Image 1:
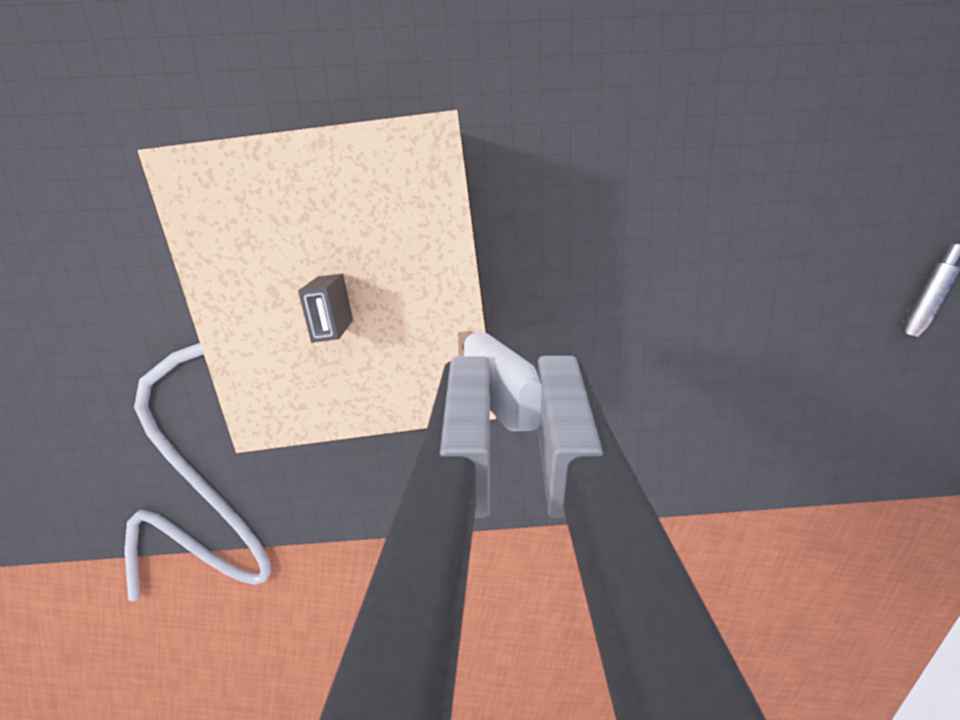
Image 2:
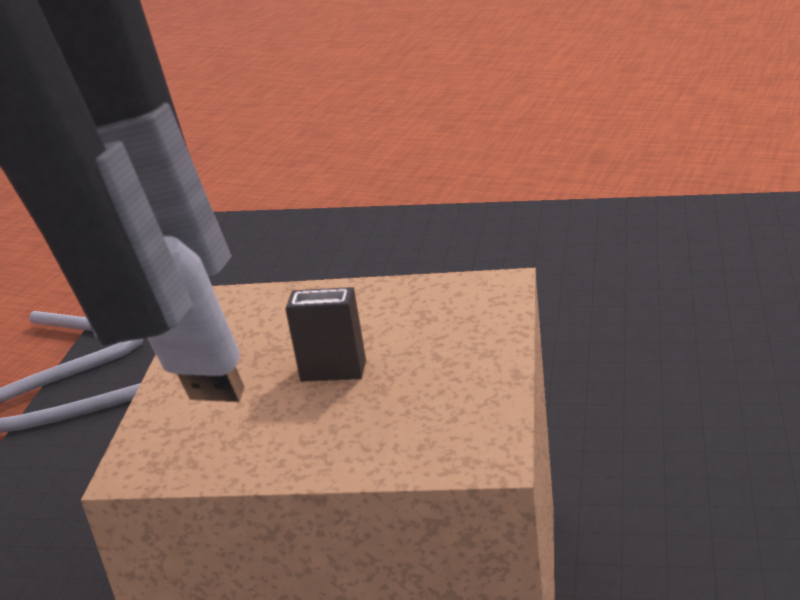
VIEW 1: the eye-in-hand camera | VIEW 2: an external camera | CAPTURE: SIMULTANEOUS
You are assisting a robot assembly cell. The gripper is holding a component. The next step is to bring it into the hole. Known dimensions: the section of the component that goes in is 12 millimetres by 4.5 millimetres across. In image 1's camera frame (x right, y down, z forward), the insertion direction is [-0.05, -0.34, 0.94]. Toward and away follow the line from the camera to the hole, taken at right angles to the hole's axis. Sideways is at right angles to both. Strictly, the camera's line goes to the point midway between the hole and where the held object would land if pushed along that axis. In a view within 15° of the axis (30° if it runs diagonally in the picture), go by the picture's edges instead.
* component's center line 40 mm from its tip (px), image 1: (517, 395)
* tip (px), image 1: (464, 349)
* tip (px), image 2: (217, 393)
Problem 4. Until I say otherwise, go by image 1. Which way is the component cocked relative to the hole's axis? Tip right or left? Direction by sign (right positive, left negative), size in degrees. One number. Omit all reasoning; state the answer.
-15
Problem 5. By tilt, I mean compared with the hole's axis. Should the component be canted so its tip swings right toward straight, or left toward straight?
Right
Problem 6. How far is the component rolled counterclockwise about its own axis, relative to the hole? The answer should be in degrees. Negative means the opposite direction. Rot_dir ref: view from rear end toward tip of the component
-6
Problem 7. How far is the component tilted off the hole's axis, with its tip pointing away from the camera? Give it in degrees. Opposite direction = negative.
9
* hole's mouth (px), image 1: (318, 315)
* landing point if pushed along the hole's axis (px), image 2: (218, 396)
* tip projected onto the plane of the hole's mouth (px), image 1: (464, 348)
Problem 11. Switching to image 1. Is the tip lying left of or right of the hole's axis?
right
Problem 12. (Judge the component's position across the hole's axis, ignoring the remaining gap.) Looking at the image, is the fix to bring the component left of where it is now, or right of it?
The fix is to bring it left.
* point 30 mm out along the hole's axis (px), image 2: (299, 188)
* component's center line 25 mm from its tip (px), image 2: (183, 321)
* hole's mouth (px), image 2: (319, 296)
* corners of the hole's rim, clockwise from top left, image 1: (305, 296), (322, 294), (331, 334), (315, 336)
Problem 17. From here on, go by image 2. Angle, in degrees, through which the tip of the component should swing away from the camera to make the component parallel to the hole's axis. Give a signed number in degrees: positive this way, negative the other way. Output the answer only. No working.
-17
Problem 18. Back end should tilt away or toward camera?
away
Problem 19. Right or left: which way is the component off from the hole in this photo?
It's off to the left.
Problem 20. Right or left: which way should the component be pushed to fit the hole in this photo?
It should be pushed to the right.
